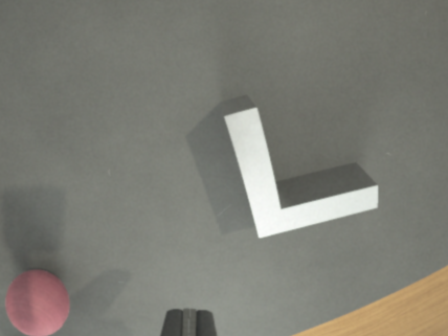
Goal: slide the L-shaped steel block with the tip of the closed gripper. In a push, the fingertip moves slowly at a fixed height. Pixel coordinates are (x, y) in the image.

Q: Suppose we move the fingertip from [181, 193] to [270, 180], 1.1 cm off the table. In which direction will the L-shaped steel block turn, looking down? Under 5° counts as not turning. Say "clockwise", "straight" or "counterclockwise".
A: straight
